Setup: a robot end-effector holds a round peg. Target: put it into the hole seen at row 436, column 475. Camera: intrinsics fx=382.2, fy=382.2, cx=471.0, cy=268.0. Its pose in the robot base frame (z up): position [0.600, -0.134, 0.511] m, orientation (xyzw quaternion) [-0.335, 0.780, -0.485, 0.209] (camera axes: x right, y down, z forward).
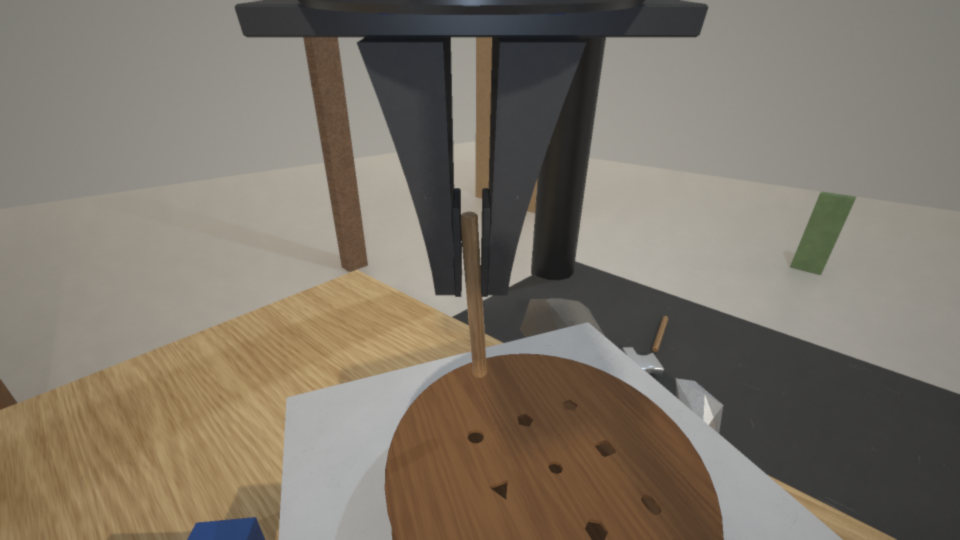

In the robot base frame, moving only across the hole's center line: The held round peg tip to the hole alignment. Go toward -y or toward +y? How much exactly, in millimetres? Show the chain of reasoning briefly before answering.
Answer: Move to the right ≈ -1.6 mm, along [-0.70, -0.71, 0.00]
Move further from the camera ≈ -8.9 mm, along [0.71, -0.70, 0.00]
y: -1.6 × -0.71 + -8.9 × -0.7 = 7.4 mm
Final answer: 7.4 mm +y
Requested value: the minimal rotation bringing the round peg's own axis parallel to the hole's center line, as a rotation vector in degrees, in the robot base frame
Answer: [5, 0, 0]
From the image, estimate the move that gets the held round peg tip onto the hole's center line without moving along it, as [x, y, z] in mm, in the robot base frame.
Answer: [-5.2, 7.5, 0.0]
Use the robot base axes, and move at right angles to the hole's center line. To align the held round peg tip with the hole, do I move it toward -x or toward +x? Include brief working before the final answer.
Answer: Move to the right ≈ -1.6 mm, along [-0.70, -0.71, 0.00]
Move further from the camera ≈ -8.9 mm, along [0.71, -0.70, 0.00]
x: -1.6 × -0.7 + -8.9 × 0.71 = -5.2 mm
Final answer: -x
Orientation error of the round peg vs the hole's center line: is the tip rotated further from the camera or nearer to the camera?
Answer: Further
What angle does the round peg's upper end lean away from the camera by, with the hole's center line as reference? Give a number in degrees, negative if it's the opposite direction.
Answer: -4
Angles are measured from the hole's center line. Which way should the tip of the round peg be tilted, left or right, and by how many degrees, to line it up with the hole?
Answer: Left, 4 degrees
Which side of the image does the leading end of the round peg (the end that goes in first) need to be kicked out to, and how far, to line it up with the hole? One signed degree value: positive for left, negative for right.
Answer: 4°
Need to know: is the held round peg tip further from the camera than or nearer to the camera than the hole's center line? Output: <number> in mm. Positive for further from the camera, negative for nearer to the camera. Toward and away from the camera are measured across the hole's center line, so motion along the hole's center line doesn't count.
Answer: 8.9
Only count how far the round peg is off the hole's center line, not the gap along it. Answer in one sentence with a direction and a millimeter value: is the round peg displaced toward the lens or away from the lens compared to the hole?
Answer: It is displaced 8.9 mm away from the lens.
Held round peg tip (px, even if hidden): (480, 373)
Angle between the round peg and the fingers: 9°
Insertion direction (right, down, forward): [0.00, 0.90, 0.44]
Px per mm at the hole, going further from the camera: 1.9
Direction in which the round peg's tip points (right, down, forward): [0.06, 0.86, 0.50]
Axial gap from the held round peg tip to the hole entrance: 27.6 mm
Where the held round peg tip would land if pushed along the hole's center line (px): (479, 420)
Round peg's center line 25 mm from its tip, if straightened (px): (480, 324)
